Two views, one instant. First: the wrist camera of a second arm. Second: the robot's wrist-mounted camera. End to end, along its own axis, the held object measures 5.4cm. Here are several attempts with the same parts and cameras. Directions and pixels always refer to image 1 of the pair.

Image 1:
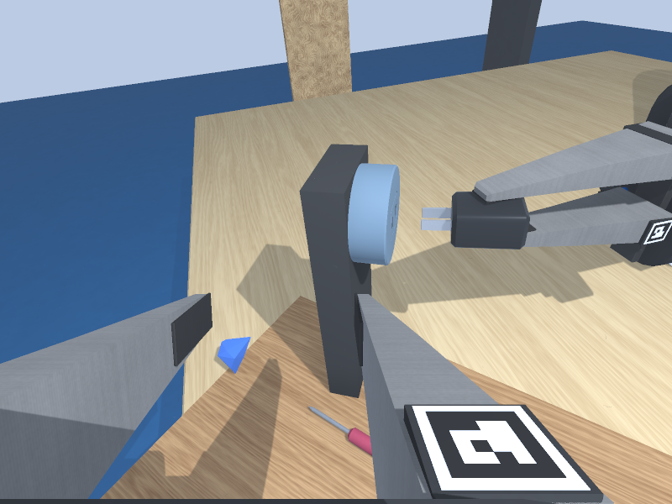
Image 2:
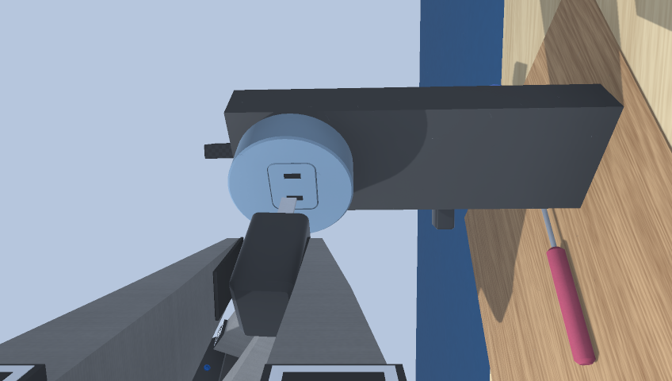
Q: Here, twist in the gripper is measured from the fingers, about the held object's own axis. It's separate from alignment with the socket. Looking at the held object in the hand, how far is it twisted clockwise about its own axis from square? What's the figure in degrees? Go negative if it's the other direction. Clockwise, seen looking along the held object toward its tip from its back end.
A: -2
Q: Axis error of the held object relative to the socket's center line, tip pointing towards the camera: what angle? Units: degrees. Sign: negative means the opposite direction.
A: 0
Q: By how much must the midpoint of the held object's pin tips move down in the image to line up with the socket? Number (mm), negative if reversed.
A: 0
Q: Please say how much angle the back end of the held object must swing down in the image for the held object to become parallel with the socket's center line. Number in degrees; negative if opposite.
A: 4
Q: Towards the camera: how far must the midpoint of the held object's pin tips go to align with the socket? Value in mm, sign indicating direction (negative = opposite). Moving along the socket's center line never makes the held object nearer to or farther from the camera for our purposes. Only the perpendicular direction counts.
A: 0
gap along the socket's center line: 16 mm

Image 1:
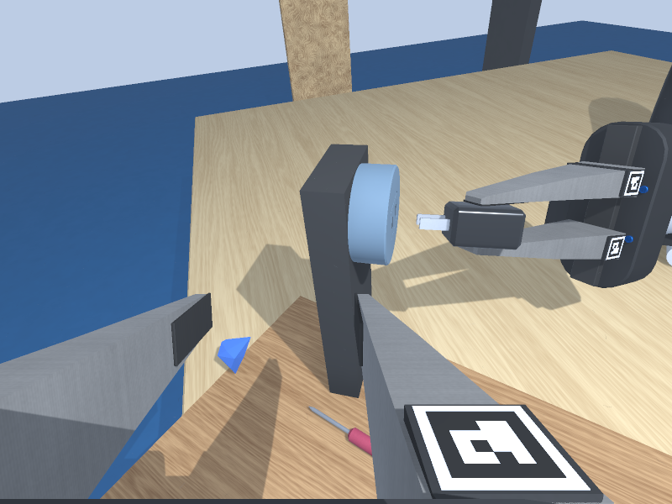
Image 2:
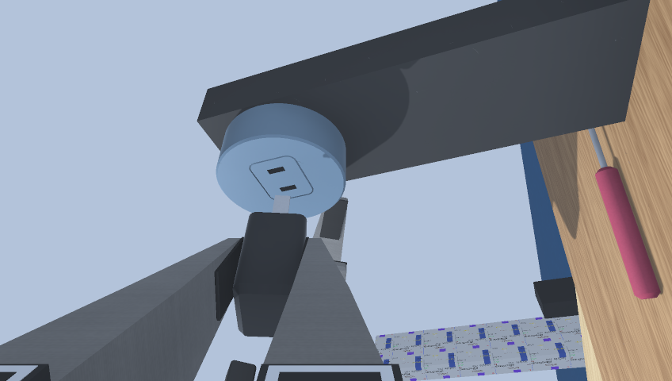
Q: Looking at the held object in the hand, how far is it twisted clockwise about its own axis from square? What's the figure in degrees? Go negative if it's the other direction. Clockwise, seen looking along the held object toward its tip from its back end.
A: 4
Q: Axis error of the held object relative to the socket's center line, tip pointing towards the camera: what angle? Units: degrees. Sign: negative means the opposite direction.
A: 11
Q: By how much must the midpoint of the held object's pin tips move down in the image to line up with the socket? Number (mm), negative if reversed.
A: -2
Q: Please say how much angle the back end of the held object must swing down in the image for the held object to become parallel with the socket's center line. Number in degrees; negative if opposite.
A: 2
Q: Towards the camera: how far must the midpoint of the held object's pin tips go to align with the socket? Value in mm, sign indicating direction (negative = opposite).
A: -2
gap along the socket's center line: 14 mm

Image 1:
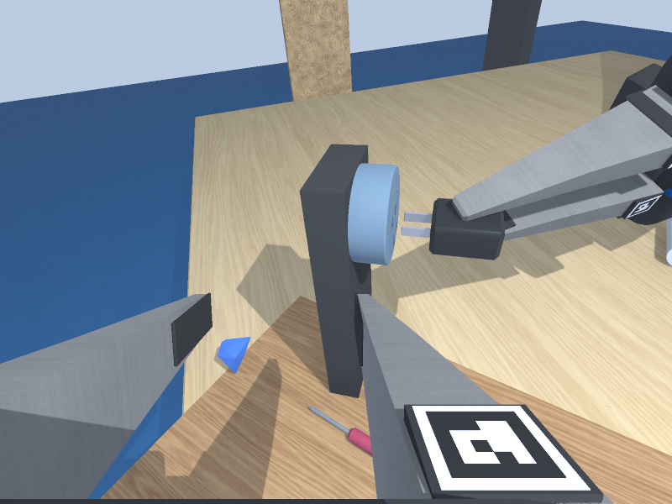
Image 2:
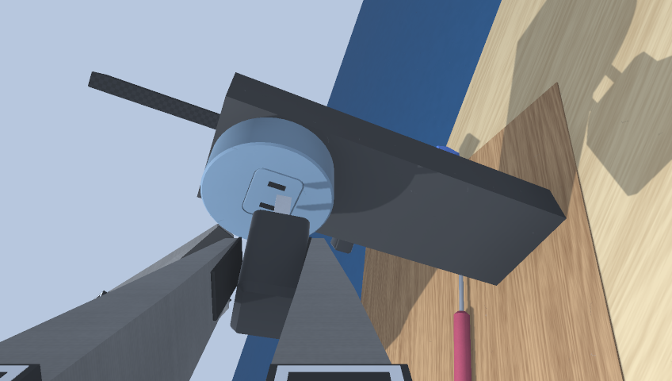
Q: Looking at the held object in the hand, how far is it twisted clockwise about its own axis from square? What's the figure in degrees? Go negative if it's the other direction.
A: 15
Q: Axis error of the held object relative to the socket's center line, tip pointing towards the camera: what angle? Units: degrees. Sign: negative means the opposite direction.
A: 0
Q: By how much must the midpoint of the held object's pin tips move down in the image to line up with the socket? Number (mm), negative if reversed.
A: -4
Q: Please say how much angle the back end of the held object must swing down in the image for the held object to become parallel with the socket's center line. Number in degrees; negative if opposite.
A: 0
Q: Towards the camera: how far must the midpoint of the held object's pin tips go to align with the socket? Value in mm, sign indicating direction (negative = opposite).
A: 3
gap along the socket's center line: 5 mm

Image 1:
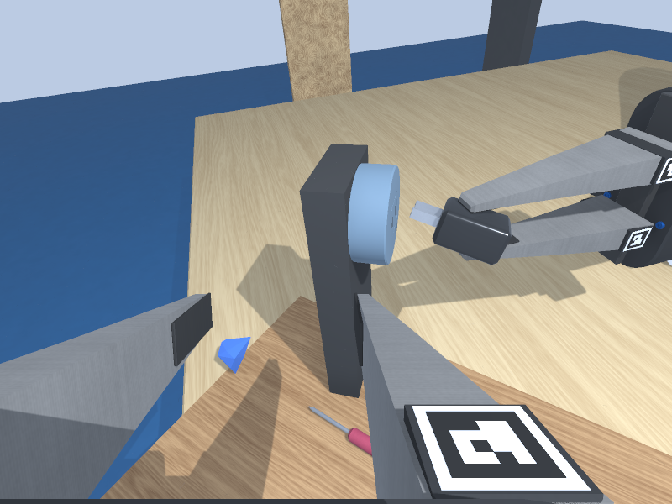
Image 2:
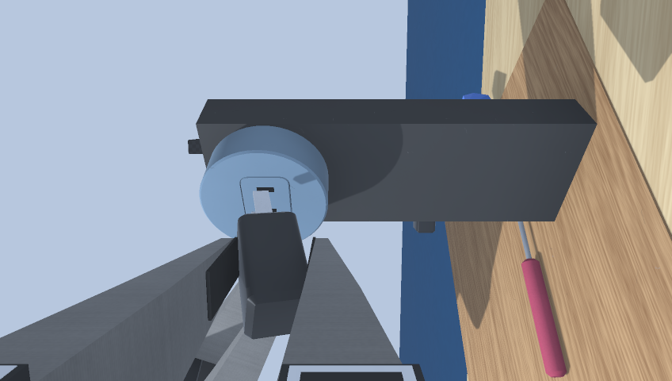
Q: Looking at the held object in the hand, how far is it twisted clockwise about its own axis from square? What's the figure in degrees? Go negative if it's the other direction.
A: 11
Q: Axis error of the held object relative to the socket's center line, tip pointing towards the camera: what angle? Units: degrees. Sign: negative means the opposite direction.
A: 1
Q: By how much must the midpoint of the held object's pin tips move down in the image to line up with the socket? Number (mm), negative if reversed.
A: 5
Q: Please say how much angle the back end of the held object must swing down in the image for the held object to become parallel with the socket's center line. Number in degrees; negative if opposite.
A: -16
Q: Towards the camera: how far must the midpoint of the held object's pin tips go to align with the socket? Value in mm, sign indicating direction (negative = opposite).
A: 6
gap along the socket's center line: 10 mm
